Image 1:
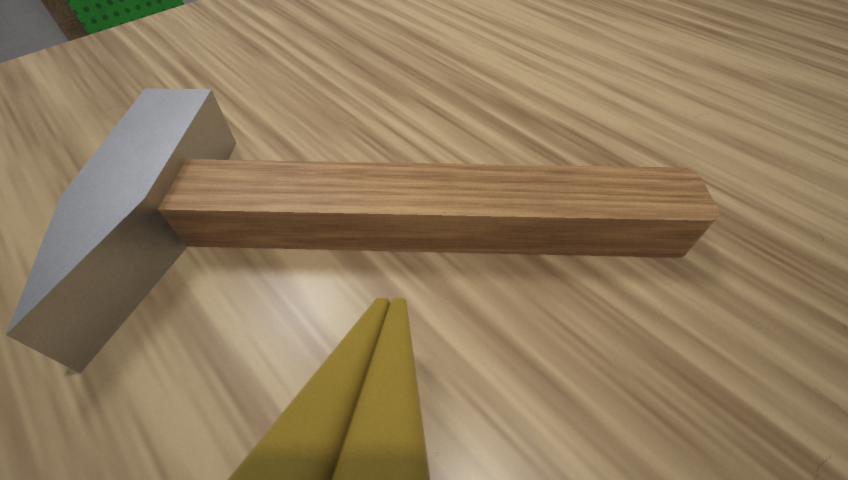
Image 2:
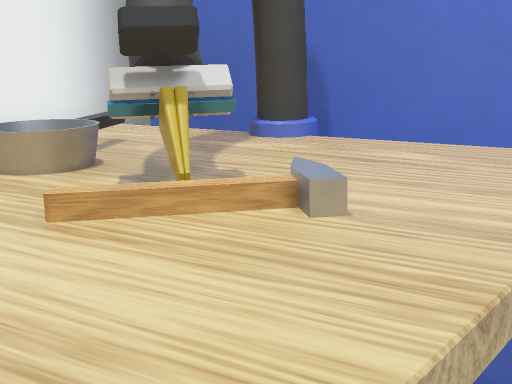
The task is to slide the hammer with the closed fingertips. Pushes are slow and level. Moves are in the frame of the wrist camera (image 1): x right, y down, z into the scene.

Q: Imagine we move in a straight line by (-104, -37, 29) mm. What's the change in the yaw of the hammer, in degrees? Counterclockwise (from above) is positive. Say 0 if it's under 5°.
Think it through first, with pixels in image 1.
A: The push goes from (391, 327) to (100, 204).
In image 1, it goes mostly left.
The center of mass is at (178, 190).
The push's line passes below the center of mass.
Pushing left, below the center of mass, turns it clockwise.
Answer: -28

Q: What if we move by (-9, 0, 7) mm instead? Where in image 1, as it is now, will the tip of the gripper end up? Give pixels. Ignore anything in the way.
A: (363, 322)

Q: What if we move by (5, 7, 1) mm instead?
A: (408, 349)

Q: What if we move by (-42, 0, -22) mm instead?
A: (197, 347)

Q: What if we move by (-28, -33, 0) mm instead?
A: (290, 206)
